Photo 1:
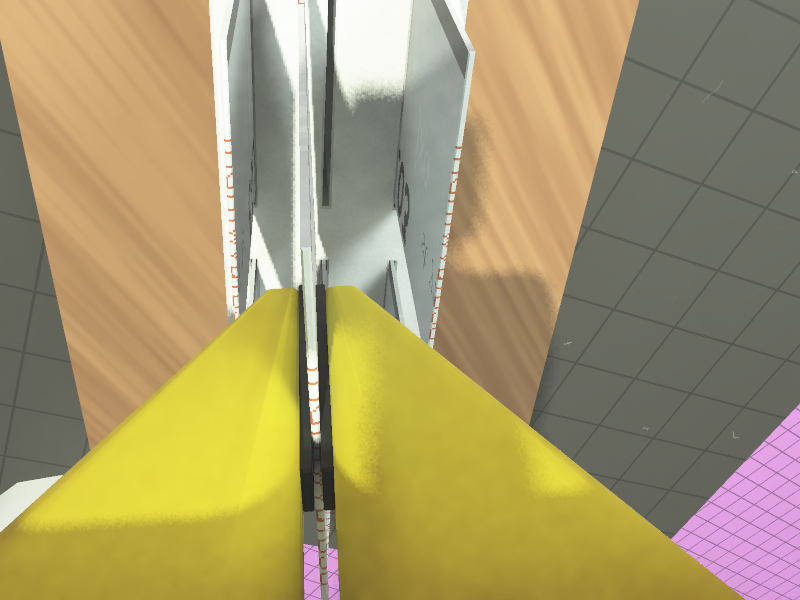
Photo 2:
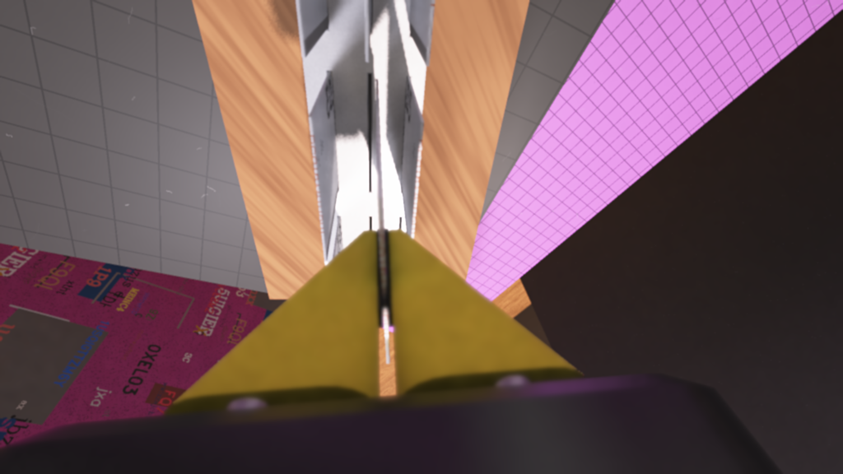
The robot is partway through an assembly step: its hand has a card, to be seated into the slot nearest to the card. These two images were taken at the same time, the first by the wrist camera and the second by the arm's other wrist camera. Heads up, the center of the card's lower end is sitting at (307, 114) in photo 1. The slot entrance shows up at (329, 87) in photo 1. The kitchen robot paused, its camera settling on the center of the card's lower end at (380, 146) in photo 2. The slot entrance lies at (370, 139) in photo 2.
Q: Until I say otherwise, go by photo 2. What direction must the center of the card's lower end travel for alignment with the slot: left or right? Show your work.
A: Tip at (380, 146), slot at (370, 139)
Gap along the axis ≈ 10.0 mm
Pushed straight in, it lands at (380, 137)
Its miss has a component of 10.0 px right
Scale that way ≈ 2.26 px/mm
Offset = 10.0 / 2.26 = 4.4 mm
Answer: Left
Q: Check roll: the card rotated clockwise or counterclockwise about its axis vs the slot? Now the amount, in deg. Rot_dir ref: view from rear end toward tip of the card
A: Counterclockwise, 3 degrees
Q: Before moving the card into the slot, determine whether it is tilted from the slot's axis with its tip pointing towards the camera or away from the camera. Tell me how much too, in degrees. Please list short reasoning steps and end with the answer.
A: If it were straight, the card would be seen about 23° from end-on
It's seen about 23° from end-on
Its rear end leans 23 - 23 = 0°
Answer: 0 degrees
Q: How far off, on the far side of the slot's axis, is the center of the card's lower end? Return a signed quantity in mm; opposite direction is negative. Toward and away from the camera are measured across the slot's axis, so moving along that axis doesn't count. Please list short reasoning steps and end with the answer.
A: Photo 2: tip at (380, 146), slot at (370, 139)
Photo 1: tip at (307, 114), slot at (329, 87)
Let g be the gap along the axis, d the offset away from photo 2's camera, and s the offset to the right in photo 2
s ≈ 4.4 mm
In photo 2 it looks 2.5 mm out along the axis: 0.38 g + 0.93 d - 0.03 s = 2.5
In photo 1 it looks 4.5 mm out along the axis: 0.39 g - 0.92 d - 0.1 s = 4.5
Solving: g = 9.8 mm, d = -1.2 mm
Answer: -1.2
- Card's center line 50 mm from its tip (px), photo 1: (311, 266)
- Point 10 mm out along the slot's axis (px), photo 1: (331, 108)
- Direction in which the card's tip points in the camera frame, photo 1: [-0.10, -0.61, 0.79]
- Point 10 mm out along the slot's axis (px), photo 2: (369, 148)
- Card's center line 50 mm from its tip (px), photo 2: (382, 211)
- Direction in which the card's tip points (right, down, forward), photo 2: [-0.10, -0.61, 0.79]
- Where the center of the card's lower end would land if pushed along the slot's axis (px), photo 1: (306, 92)
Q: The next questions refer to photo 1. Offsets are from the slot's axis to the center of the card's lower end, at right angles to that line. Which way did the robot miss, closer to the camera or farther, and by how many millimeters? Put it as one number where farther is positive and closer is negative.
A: +0.9 mm
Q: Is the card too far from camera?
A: Yes
